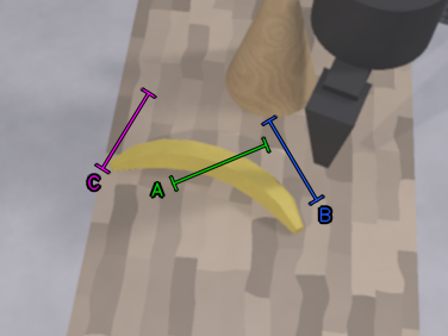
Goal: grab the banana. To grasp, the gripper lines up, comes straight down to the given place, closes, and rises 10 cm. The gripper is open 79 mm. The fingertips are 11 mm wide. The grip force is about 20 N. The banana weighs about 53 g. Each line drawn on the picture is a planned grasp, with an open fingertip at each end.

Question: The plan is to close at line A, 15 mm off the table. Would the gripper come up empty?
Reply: Yes.
